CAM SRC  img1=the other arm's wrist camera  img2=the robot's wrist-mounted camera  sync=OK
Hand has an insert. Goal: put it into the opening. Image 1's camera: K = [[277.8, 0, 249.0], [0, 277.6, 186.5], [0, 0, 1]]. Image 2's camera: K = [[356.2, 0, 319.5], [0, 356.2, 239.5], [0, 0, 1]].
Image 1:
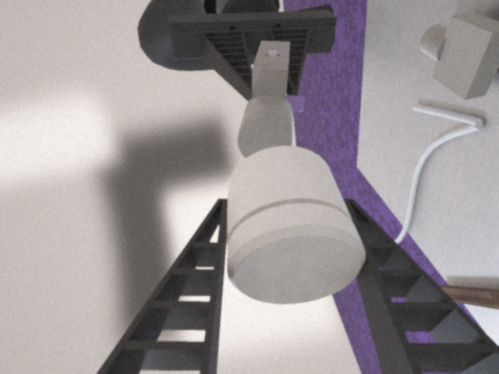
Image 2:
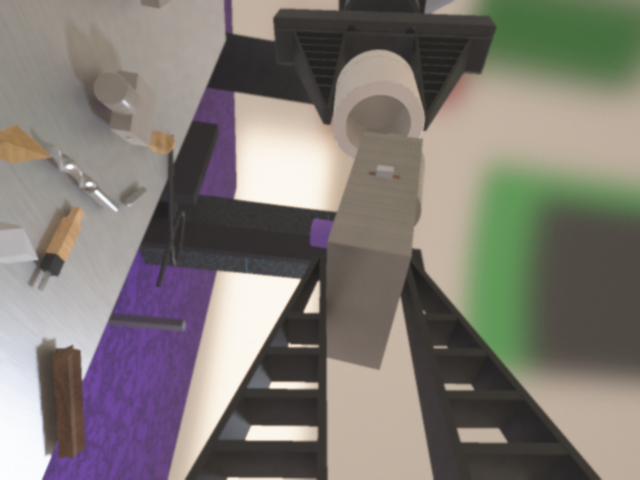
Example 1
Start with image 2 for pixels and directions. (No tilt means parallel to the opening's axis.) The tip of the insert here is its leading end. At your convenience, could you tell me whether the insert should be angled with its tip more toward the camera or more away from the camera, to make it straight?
Toward

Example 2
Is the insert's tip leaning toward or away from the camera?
It's leaning away from the camera.

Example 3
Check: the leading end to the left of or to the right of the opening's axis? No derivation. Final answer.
right

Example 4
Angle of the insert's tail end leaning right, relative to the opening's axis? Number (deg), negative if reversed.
-10.0

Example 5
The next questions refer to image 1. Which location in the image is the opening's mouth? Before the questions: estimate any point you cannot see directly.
(279, 188)

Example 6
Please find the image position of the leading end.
(264, 144)

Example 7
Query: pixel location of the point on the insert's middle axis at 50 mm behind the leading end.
(271, 95)

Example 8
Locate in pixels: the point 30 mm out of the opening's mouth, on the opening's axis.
(270, 143)

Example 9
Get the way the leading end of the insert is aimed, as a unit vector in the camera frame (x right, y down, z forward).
[-0.12, 0.67, -0.73]

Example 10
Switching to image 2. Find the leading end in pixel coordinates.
(390, 163)

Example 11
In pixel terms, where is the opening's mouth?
(377, 126)

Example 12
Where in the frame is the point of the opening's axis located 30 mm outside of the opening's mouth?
(381, 169)

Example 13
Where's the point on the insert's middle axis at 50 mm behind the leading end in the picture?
(368, 267)

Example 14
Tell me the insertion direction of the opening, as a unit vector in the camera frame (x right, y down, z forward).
[0.07, -0.72, 0.69]

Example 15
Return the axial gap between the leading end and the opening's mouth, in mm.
28 mm

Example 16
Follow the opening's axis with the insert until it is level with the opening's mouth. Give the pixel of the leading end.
(385, 124)

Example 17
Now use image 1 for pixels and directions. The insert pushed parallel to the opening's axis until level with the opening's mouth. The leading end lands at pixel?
(271, 187)

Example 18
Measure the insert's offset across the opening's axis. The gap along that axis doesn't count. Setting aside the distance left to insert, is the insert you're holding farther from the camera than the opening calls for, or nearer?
Nearer
